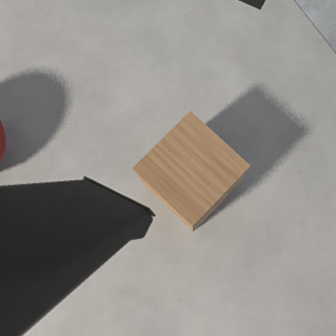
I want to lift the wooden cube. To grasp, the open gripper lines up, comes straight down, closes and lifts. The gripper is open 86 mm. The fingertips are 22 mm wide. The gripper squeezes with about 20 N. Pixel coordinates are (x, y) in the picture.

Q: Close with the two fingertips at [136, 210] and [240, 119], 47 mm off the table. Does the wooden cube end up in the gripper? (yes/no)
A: yes
